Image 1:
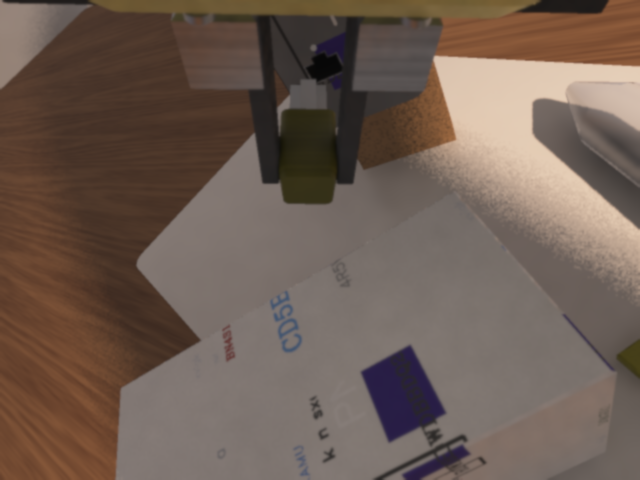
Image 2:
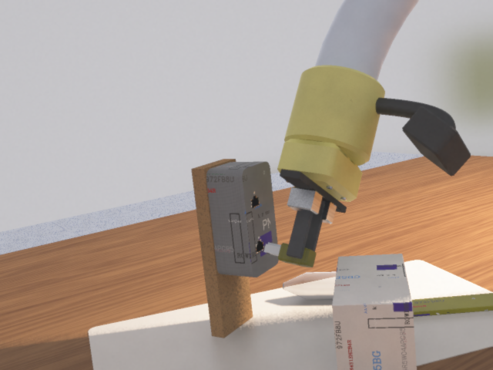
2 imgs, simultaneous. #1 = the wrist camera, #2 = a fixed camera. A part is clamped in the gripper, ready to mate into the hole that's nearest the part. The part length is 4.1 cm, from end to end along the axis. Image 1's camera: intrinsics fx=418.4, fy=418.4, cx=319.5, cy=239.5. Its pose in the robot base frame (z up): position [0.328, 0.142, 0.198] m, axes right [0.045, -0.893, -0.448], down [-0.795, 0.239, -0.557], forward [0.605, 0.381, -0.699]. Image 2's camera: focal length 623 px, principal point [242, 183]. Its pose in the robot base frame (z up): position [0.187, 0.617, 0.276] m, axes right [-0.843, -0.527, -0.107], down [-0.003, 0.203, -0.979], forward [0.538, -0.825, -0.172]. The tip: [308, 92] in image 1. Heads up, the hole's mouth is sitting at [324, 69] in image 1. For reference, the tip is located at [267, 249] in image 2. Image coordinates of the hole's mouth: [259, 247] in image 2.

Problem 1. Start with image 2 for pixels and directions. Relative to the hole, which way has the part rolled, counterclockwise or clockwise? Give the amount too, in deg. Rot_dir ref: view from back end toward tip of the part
Clockwise, 28°
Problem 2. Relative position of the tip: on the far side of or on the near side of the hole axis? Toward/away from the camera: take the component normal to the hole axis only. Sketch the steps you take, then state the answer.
Image 2: tip at [267, 249], hole at [259, 247]
Image 1: tip at [308, 92], hole at [324, 69]
Let g be the gap along the axis, d the offset away from image 2's camera, and s the offset downward in image 2
s ≈ 1.4 mm
In image 2 it looks 6.7 mm out along the axis: 0.86 g + 0.51 d = 6.7
In image 1 it looks -5.0 mm across the axis (right is positive): 0.98 d + 0.19 s = -5.0
Solving: g = 11.0 mm, d = -5.4 mm
Answer: Near side
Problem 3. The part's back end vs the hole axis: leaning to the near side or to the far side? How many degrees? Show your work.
If it were straight, the part would be seen about 60° from end-on
It's seen about 63° from end-on
Its back end leans 63 - 60 = 3° to the far side, so its tip points to the near side
Answer: Far side, 3°
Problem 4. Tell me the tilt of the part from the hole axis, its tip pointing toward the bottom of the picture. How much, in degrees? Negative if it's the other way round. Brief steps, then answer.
Tip at [267, 249]
30 mm back along its center line: [299, 256]
If it were straight, that would be at [299, 251]
The difference has a component of 4.8 px toward the bottom of the picture
At about 1.24 px/mm, that's 4.8 / 1.24 = 3.9 mm
Its back end leans asin(3.9 / 30) = 7° that way, so its tip points toward the top of the picture
Answer: -7
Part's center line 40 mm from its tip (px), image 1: [308, 189]
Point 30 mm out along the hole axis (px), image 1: [321, 123]
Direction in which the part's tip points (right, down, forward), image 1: [-0.01, -0.86, 0.50]
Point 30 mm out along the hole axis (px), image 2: [290, 249]
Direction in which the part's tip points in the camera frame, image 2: [-0.85, -0.14, 0.51]
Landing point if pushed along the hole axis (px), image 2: [256, 248]
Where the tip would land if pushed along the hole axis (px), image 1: [310, 74]
